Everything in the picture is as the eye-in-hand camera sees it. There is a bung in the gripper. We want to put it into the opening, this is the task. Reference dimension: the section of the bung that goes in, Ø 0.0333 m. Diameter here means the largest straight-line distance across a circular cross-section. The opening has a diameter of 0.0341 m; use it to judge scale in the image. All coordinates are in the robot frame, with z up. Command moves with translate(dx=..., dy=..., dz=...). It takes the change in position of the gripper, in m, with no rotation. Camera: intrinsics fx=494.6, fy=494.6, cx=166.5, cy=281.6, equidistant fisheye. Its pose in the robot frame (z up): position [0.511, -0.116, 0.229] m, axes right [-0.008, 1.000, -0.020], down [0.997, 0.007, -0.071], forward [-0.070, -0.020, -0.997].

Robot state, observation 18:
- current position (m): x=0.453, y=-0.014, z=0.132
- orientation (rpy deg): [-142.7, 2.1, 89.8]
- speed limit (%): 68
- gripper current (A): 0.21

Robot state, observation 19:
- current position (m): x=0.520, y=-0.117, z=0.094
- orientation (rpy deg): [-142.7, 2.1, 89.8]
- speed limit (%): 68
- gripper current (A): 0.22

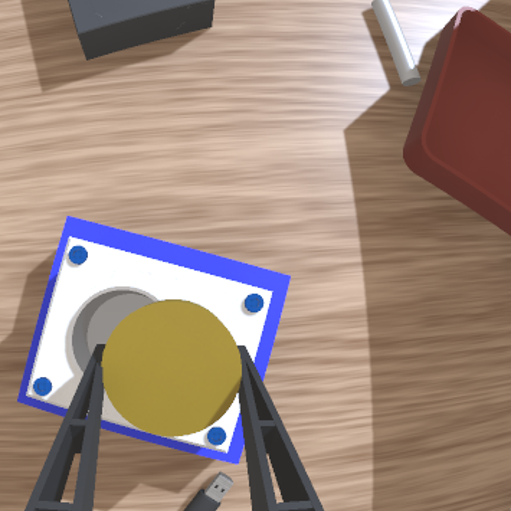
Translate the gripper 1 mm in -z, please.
translate(dx=0.000, dy=0.000, dz=-0.001)
